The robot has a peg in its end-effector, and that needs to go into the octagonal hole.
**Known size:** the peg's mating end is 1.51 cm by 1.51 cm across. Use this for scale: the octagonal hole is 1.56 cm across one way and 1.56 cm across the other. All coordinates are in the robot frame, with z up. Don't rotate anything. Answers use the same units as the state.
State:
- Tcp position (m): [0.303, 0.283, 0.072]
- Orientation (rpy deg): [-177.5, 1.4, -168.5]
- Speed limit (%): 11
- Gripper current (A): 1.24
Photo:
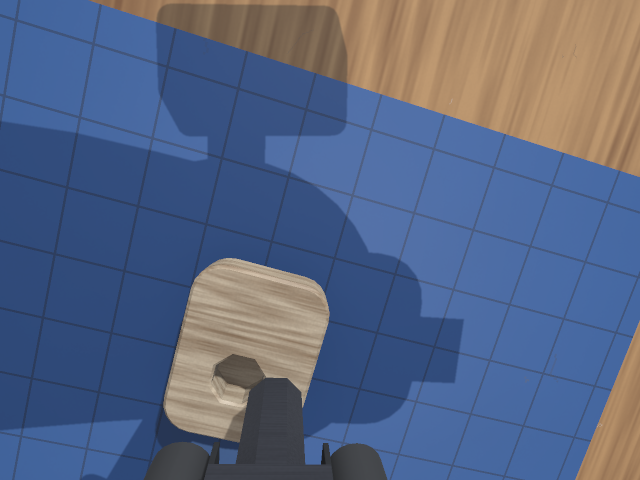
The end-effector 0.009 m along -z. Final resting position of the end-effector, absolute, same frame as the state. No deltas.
[0.303, 0.283, 0.063]
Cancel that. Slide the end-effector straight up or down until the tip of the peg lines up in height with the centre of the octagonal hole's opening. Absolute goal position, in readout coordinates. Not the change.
[0.303, 0.283, 0.062]
